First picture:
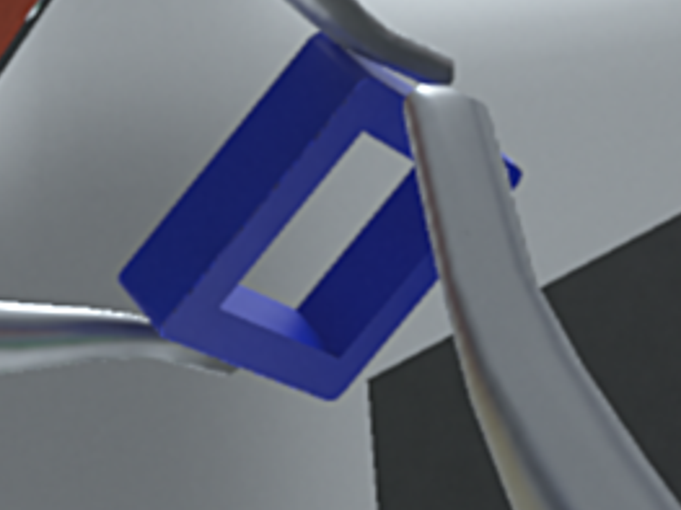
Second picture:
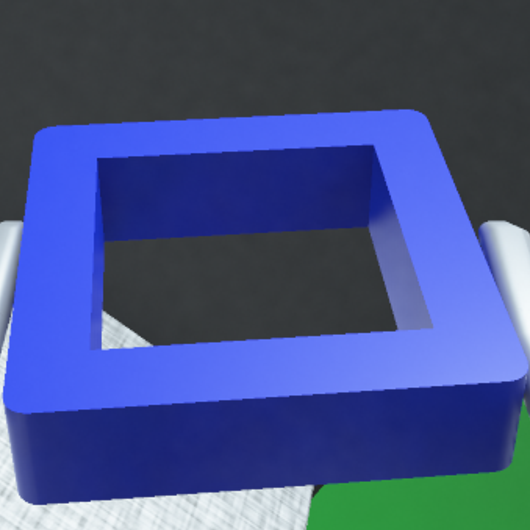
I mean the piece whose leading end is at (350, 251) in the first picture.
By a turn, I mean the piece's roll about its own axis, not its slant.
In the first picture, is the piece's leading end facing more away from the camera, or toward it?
Toward
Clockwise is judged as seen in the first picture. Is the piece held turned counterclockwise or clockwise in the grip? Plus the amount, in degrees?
Clockwise, 5 deg
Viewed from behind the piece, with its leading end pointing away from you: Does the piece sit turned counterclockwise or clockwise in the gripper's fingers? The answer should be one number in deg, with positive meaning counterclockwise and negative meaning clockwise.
+5
